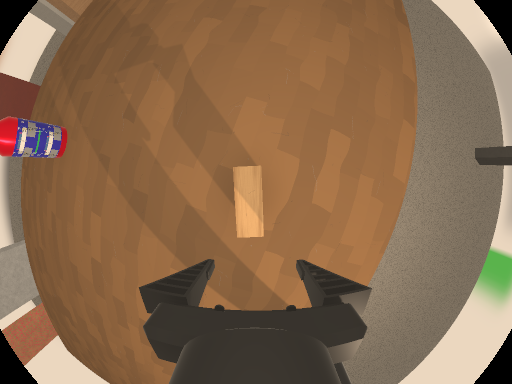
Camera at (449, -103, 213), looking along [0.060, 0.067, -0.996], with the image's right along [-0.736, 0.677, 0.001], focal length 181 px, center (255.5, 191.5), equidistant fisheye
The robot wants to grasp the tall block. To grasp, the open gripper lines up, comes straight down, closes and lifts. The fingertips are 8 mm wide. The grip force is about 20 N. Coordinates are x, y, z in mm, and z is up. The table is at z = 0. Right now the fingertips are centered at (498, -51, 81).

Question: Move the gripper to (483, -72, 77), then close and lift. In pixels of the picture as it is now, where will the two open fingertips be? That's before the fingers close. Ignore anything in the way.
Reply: (209, 232) and (292, 233)

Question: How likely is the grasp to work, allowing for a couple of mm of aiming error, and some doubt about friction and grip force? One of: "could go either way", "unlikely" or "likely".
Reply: unlikely

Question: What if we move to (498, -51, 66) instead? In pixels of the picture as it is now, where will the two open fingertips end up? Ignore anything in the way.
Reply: (218, 255) and (292, 256)

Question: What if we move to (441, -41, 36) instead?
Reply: (269, 215) and (331, 214)

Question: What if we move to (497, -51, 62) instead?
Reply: (219, 253) and (292, 254)

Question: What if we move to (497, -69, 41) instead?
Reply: (210, 232) and (276, 233)
